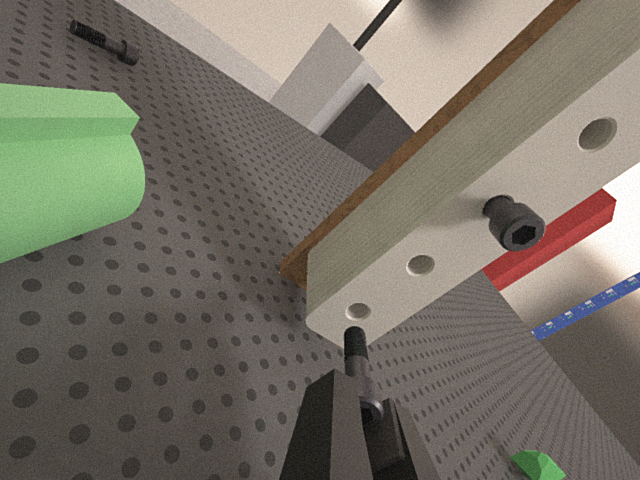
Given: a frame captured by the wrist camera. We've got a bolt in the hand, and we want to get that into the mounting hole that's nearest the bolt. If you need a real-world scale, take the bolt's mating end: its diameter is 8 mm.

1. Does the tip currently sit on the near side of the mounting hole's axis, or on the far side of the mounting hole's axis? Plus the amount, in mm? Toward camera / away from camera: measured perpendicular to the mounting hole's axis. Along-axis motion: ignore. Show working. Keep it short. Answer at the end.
Tip at (354, 334), mounting hole at (358, 312)
Gap along the axis ≈ 13.0 mm
Pushed straight in, it lands at (351, 308)
Its miss has a component of 4.9 px to the near side
Scale that way ≈ 1.8 px/mm
Offset = 4.9 / 1.8 = 2.7 mm
So: 2.7 mm to the near side
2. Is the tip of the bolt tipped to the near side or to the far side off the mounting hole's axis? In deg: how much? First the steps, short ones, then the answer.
Tip at (354, 334)
20 mm back along its center line: (357, 377)
If it were straight, that would be at (360, 386)
The difference has a component of 7.9 px to the near side
At about 1.92 px/mm, that's 7.9 / 1.92 = 4.1 mm
Its back end leans asin(4.1 / 20) = 12° that way, so its tip points to the far side
So: 12° to the far side
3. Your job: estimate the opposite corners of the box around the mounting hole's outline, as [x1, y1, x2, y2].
[347, 304, 369, 319]
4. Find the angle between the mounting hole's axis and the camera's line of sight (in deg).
47
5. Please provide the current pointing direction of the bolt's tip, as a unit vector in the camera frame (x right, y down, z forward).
[0.05, -0.38, 0.92]
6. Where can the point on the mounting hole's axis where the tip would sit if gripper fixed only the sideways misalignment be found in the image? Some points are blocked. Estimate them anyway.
(361, 338)
